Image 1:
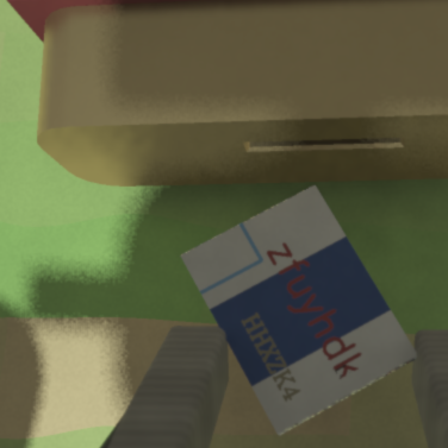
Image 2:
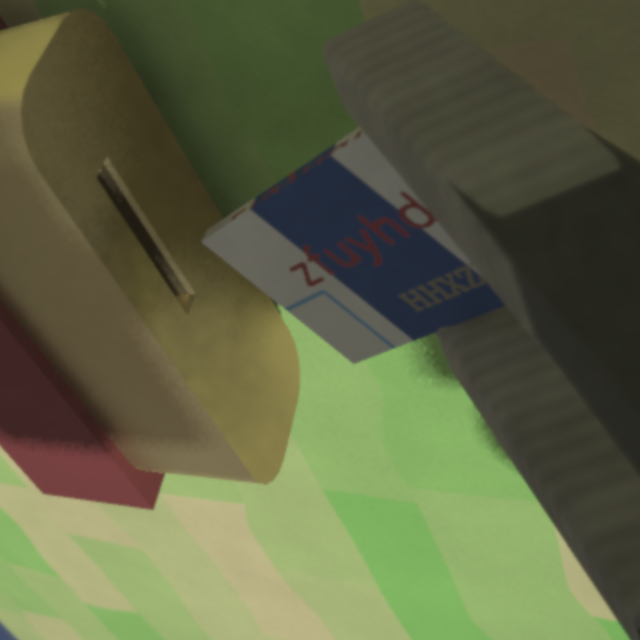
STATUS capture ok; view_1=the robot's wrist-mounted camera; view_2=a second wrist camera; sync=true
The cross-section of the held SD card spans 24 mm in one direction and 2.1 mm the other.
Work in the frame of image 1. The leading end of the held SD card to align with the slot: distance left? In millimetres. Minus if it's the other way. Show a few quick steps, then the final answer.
Leading end at (248, 221), slot at (323, 144)
Gap along the axis ≈ 12.5 mm
Pushed straight in, it lands at (250, 147)
Its miss has a component of 73.1 px left
Scale that way ≈ 6.24 px/mm
Offset = 73.1 / 6.24 = 11.7 mm
So: -11.7
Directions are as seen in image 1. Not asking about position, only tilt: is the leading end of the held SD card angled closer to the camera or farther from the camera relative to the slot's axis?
farther
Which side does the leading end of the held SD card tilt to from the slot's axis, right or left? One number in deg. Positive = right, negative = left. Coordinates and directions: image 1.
-29
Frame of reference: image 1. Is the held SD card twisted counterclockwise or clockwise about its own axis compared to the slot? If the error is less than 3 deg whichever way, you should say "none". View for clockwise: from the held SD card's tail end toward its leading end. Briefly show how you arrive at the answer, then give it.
Across its leading end, its midline runs from (181, 256) to (314, 186)
Matched to the slot, that would run from (183, 259) to (314, 184)
So it's rolled about 5° clockwise
So: clockwise
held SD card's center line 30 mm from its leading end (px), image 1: (342, 384)
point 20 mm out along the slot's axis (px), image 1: (322, 266)
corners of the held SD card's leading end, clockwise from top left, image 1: (179, 254), (314, 184), (315, 189), (182, 259)
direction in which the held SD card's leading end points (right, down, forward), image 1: [-0.49, -0.85, 0.20]
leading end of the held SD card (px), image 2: (279, 297)
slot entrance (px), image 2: (148, 239)
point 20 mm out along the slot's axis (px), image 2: (302, 228)
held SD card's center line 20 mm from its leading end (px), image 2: (397, 235)
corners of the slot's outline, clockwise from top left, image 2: (107, 163), (192, 294), (187, 309), (100, 178)
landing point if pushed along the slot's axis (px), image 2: (189, 299)
